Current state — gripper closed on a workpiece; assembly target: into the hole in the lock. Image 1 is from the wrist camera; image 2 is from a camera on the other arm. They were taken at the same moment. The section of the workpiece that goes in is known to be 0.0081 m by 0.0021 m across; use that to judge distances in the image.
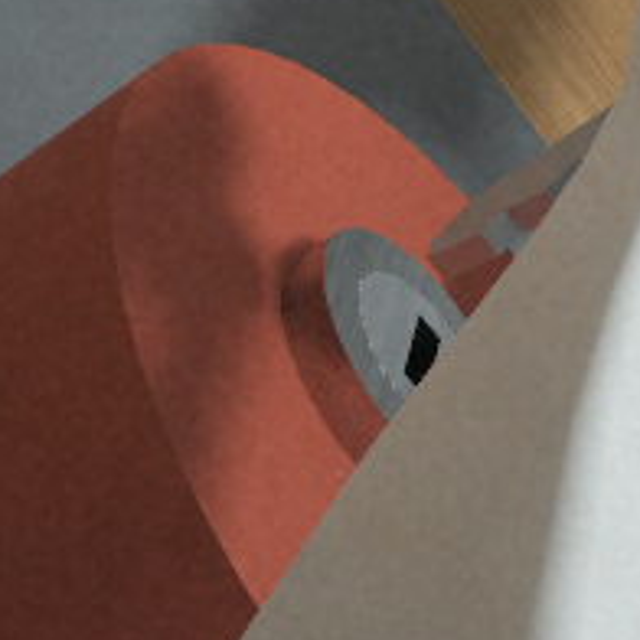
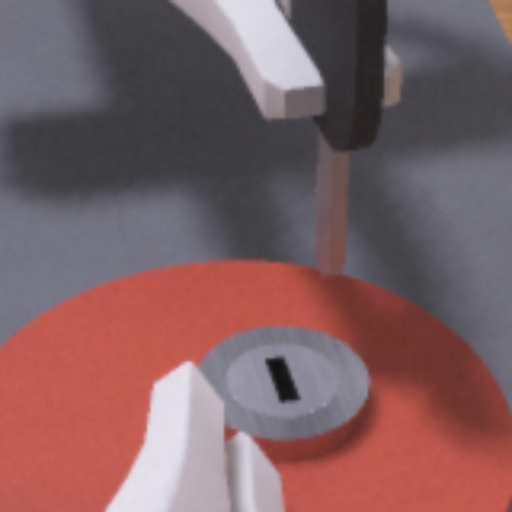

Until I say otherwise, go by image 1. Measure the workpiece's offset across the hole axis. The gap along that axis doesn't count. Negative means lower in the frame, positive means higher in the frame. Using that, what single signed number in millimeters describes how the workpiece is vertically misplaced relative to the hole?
+4.8 mm
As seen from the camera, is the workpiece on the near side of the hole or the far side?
near
